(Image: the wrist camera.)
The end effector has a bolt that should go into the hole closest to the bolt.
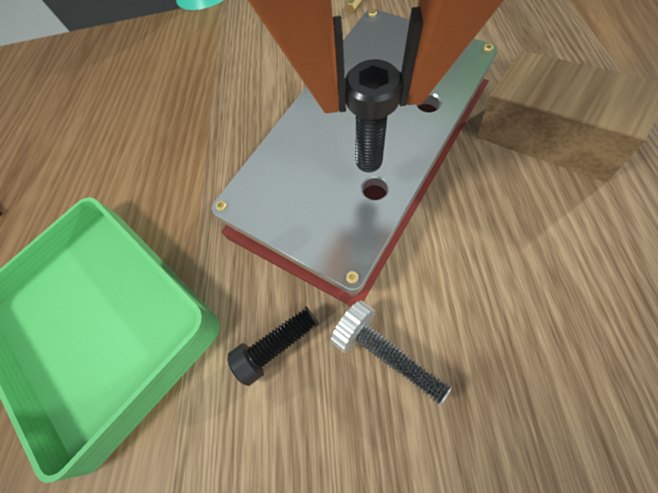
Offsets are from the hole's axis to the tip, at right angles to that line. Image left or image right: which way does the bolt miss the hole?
Image left
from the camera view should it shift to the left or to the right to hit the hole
to the right
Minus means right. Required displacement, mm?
-3.6 mm
